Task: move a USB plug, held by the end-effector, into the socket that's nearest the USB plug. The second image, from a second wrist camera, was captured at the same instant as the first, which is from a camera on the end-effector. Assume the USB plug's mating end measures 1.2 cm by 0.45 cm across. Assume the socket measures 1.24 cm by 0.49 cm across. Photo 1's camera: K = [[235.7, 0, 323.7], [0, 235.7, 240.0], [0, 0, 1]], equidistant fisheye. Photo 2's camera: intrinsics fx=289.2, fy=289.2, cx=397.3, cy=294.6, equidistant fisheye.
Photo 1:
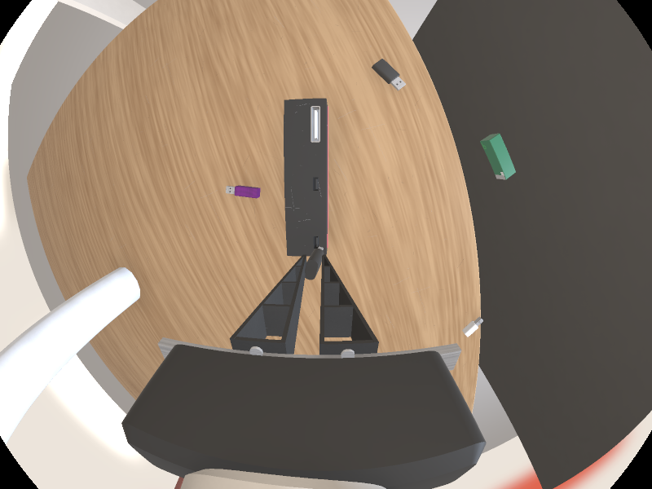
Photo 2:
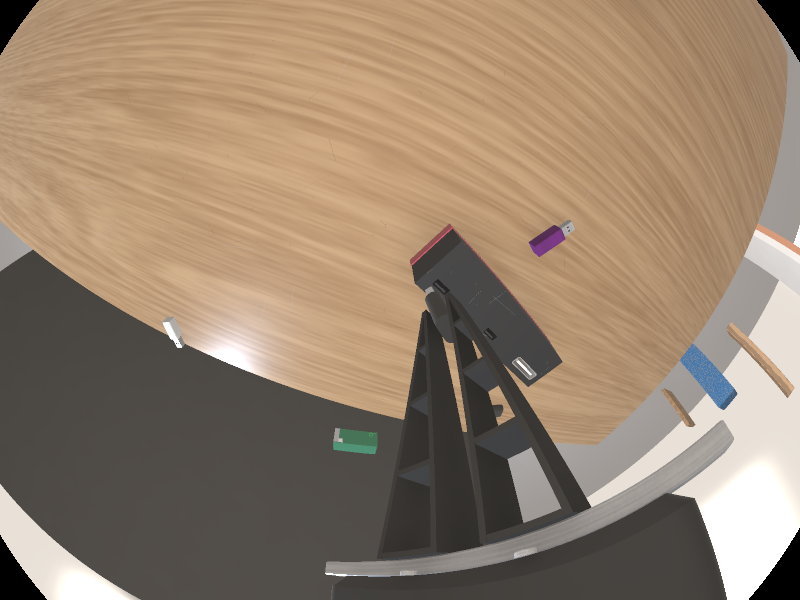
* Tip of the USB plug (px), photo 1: [319, 253]
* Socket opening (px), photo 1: [316, 242]
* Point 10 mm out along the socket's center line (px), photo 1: [315, 245]
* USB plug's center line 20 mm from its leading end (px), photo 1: [315, 261]
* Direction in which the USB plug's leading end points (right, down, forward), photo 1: [0.16, -0.30, 0.94]
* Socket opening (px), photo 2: [441, 287]
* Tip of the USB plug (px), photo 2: [432, 295]
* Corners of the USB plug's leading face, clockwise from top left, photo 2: [424, 289], [431, 285], [440, 301], [434, 305]
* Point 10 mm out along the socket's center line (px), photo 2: [444, 295]
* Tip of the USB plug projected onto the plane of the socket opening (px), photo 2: [430, 285]
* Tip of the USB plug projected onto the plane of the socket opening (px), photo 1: [320, 248]

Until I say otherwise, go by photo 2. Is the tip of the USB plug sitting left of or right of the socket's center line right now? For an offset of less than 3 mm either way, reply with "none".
Left

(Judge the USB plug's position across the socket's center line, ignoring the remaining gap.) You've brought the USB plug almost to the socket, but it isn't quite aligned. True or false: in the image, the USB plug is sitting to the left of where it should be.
True

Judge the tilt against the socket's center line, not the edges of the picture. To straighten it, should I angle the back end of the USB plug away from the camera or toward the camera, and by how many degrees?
Away from the camera, 3 degrees

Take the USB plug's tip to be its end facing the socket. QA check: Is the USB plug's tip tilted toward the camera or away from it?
The tip is tilted 3° away from the camera.

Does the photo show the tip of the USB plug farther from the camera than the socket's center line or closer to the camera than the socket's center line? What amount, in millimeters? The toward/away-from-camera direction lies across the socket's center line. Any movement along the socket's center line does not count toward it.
3 mm closer

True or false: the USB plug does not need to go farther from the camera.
False

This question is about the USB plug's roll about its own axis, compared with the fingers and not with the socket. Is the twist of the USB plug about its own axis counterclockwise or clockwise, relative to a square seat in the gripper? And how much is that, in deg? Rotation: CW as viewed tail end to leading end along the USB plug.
14 deg clockwise

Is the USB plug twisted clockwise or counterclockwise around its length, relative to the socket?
Clockwise

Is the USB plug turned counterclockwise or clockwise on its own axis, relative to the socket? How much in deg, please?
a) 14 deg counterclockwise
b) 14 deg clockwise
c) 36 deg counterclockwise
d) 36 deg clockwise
b

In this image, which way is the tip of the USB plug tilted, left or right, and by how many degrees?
Left, 5 degrees

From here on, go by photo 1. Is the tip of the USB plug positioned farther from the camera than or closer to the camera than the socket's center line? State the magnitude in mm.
5 mm farther

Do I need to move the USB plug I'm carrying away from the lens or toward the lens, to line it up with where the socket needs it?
I need to move it toward the lens.
